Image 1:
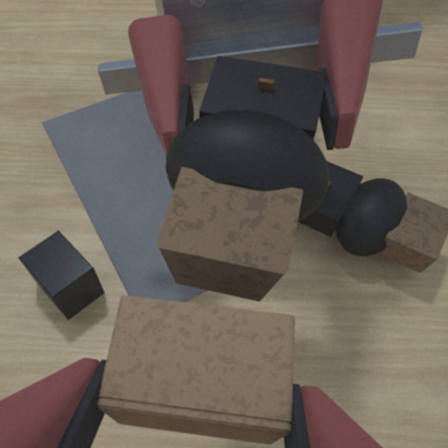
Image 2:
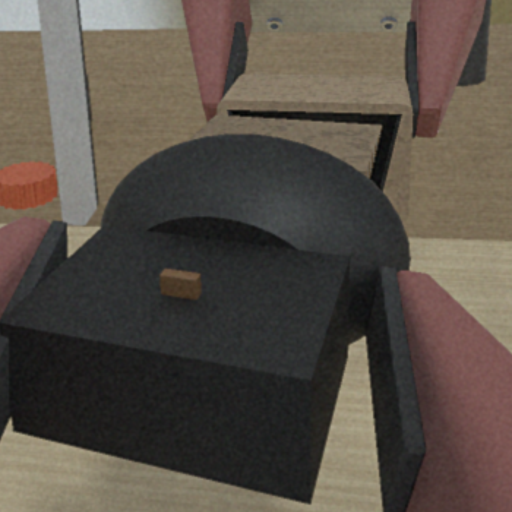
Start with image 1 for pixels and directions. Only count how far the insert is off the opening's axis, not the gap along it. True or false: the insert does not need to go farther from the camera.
False
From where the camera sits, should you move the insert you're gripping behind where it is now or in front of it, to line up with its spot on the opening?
Behind
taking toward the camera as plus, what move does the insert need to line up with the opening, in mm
-3.9 mm
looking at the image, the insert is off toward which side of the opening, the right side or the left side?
the right side
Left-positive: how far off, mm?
-1.8 mm
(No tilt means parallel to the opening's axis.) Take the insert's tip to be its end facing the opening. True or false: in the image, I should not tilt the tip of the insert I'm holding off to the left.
True
